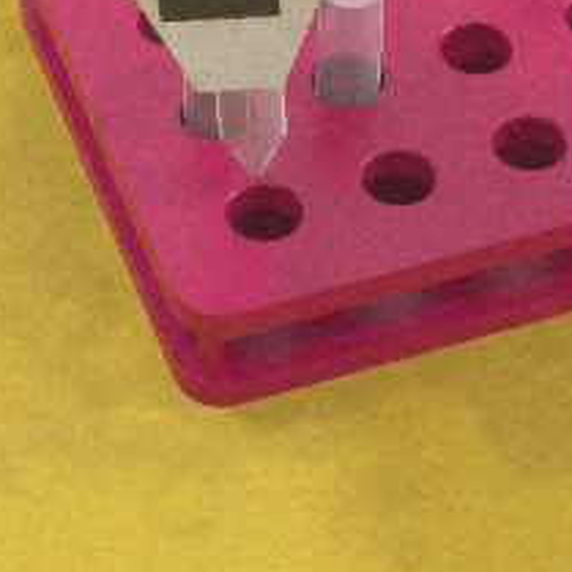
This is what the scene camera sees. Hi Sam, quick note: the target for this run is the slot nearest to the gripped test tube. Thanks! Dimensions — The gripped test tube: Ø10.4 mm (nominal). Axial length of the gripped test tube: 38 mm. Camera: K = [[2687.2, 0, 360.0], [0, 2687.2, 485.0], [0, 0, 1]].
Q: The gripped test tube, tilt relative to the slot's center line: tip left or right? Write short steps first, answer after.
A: Tip at [256, 169]
10 mm back along its center line: [252, 126]
If it were straight, that would be at [255, 125]
The difference has a component of 3.4 px left
At about 6.47 px/mm, that's 3.4 / 6.47 = 0.5 mm
Its rear end leans asin(0.5 / 10) = 3° that way, so its tip points right
Answer: Right

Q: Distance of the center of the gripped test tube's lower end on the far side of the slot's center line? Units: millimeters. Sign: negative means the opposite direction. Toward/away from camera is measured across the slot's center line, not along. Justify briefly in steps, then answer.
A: Tip at [256, 169], slot at [264, 211]
Gap along the axis ≈ 2.5 mm
Pushed straight in, it lands at [256, 180]
Its miss has a component of 31.1 px farther from the camera
Scale that way ≈ 4.72 px/mm
Offset = 31.1 / 4.72 = 6.6 mm
Answer: 6.6

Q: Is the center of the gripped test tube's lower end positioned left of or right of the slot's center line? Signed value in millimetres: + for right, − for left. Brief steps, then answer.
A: Tip at [256, 169], slot at [264, 211]
Gap along the axis ≈ 2.5 mm
Pushed straight in, it lands at [256, 180]
Its miss has a component of 7.7 px left
Scale that way ≈ 6.34 px/mm
Offset = 7.7 / 6.34 = 1.2 mm
Answer: -1.2

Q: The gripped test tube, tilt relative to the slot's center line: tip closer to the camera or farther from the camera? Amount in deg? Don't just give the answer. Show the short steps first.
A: Tip at [256, 169]
10 mm back along its center line: [252, 126]
If it were straight, that would be at [255, 125]
The difference has a component of 1.6 px closer to the camera
At about 4.71 px/mm, that's 1.6 / 4.71 = 0.3 mm
Its rear end leans asin(0.3 / 10) = 2° that way, so its tip points farther from the camera
Answer: Farther, 2°

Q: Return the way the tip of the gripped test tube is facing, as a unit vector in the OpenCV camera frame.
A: [0.02, 0.56, 0.83]
